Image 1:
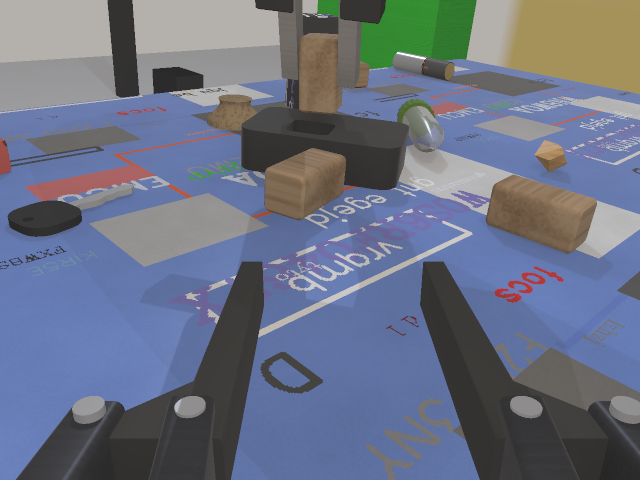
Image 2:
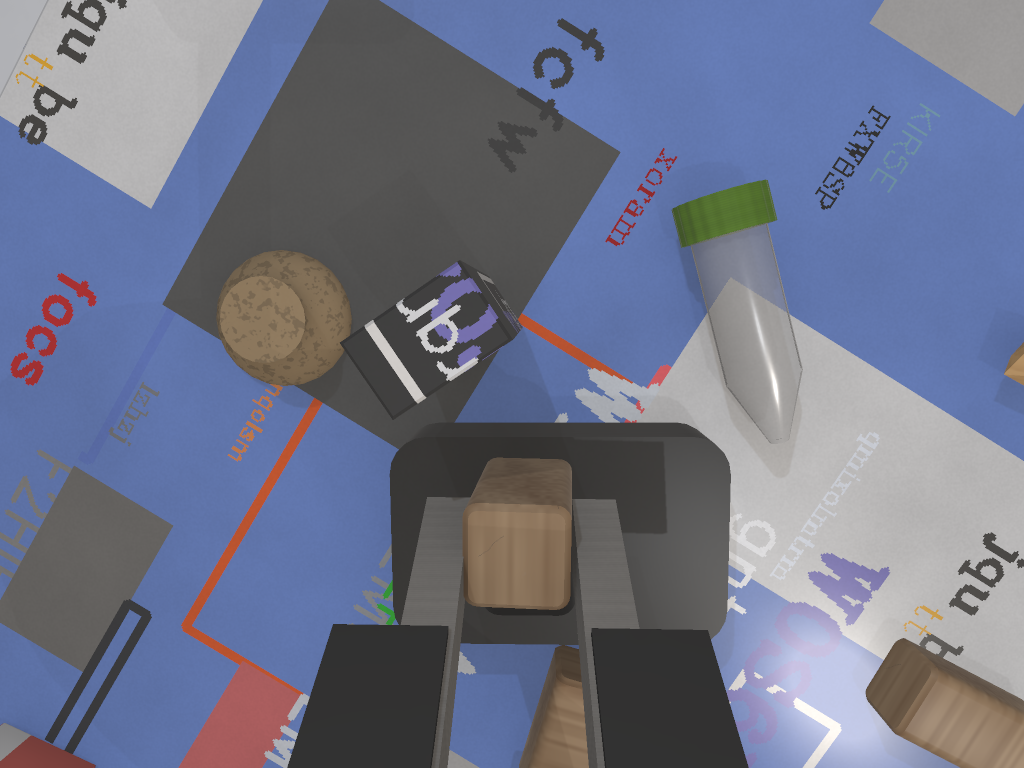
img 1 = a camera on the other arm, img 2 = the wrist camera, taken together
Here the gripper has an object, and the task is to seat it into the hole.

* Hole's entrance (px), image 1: (310, 127)
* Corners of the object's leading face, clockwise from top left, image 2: (490, 461), (567, 463), (565, 536), (490, 534)
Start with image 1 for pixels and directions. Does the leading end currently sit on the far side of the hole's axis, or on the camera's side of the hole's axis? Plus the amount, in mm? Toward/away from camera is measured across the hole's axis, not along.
19.4 mm to the far side
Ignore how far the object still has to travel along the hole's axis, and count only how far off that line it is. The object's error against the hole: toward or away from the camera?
Away
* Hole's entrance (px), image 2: (528, 570)
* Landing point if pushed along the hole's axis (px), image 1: (320, 118)
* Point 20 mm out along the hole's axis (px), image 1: (313, 89)
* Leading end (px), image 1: (320, 109)
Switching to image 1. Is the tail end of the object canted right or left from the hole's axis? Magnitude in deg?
3° left
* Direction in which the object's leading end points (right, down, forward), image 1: [-0.02, 0.89, 0.46]
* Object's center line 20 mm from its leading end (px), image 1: (321, 72)
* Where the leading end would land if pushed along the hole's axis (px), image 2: (528, 493)
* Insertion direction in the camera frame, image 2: [0.04, -0.11, 0.99]
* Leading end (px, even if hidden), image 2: (528, 499)
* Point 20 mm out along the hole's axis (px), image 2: (527, 603)
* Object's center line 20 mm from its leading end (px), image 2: (522, 526)
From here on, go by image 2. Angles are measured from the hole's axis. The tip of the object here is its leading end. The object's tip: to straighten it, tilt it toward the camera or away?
Away, by 2°.
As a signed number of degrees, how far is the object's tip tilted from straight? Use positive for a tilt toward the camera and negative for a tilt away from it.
+2°
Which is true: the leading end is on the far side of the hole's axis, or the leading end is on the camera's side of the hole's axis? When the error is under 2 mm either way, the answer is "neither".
Camera's side
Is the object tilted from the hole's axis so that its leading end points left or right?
Right
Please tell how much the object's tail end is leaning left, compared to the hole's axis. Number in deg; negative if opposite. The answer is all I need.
2
